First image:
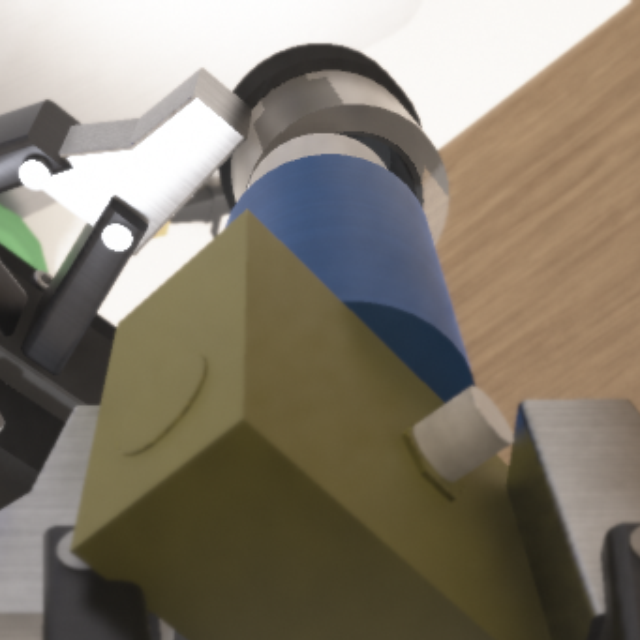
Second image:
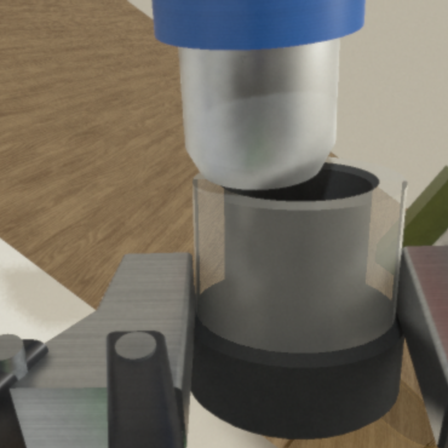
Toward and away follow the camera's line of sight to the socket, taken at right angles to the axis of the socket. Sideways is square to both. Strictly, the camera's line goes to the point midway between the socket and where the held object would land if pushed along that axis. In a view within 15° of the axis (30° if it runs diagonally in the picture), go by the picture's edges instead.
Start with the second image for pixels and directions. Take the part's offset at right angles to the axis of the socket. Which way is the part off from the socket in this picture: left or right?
left

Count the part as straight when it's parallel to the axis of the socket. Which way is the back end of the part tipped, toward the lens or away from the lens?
Toward the lens

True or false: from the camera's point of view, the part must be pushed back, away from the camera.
True

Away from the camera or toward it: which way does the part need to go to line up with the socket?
away

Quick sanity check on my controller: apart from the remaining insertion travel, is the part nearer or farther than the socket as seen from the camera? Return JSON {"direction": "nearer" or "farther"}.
{"direction": "nearer"}
